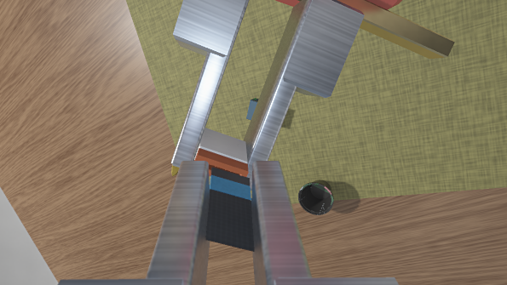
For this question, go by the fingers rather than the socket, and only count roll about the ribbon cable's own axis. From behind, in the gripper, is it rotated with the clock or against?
with
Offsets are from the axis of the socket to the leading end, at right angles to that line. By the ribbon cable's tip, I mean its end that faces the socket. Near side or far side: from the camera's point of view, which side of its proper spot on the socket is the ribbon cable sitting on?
Near side
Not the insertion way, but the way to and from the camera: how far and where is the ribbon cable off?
1.8 mm too close to the camera
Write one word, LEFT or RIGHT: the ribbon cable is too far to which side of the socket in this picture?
RIGHT
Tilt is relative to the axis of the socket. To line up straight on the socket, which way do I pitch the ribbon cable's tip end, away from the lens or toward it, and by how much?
Away from the lens, 6°
